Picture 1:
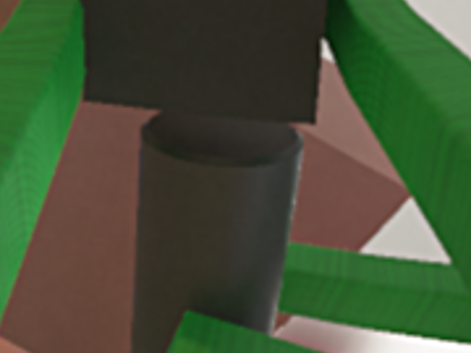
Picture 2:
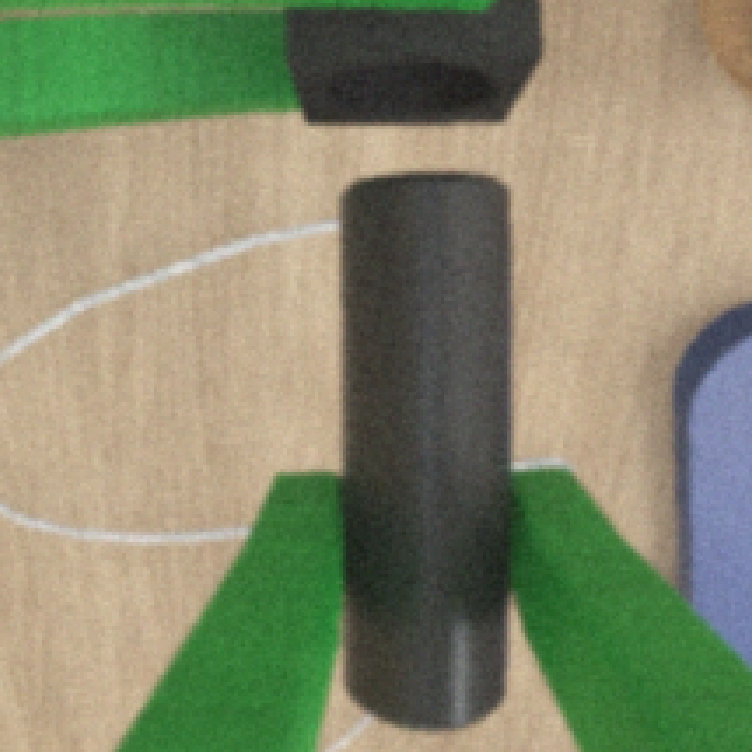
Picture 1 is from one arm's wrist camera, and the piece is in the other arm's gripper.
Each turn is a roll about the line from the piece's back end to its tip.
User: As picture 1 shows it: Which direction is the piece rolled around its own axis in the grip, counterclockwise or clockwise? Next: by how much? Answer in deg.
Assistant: 4.5 degrees counterclockwise
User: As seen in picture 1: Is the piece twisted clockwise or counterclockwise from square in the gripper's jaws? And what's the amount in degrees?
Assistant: 4.5 degrees counterclockwise
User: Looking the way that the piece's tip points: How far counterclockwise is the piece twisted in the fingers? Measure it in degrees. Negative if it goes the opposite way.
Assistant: -4.5
